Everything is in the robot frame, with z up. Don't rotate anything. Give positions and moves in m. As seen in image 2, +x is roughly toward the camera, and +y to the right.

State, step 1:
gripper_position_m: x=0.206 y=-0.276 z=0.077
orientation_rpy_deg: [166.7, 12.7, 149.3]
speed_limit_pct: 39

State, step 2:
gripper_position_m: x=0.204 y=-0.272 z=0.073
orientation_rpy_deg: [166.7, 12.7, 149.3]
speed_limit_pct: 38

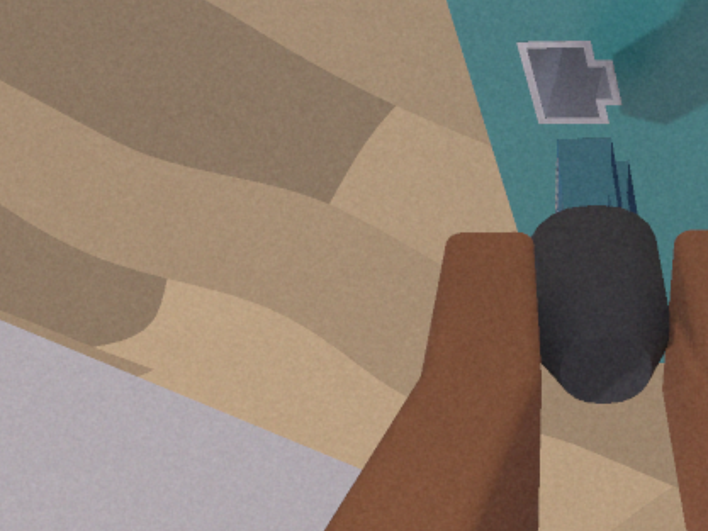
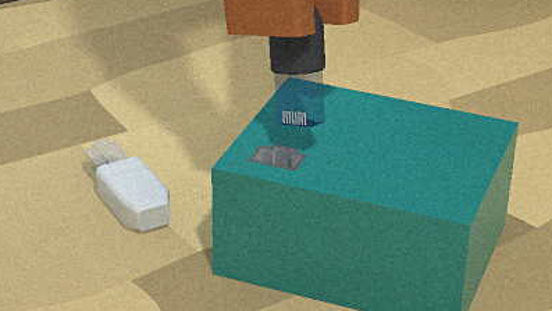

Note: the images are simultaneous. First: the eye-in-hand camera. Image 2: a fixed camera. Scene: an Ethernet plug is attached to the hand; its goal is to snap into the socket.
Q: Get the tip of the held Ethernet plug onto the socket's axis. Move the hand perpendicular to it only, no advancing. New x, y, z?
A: x=0.205 y=-0.278 z=0.073
